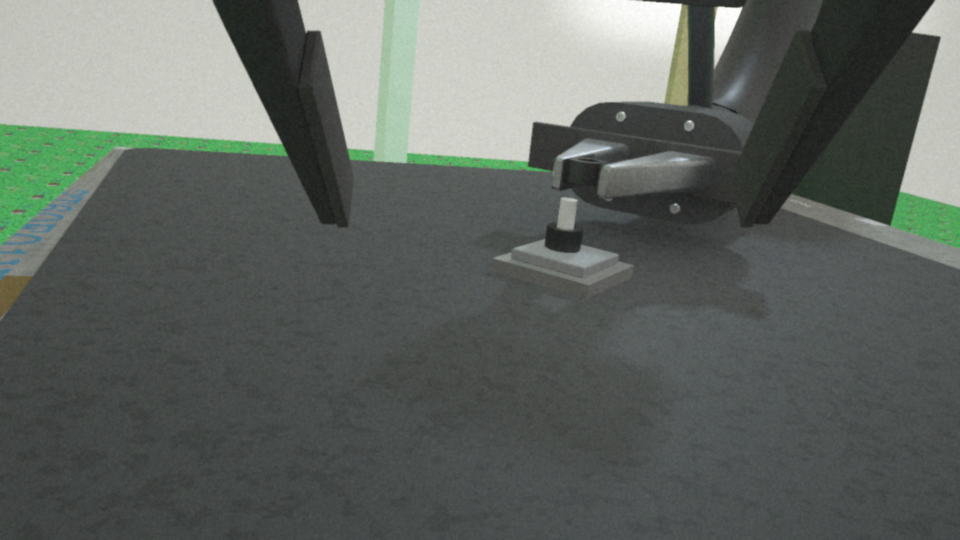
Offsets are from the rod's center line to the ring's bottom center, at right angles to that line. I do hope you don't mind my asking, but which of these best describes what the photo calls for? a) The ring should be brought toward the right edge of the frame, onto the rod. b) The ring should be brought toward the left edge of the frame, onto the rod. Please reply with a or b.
b
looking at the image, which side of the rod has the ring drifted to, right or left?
right
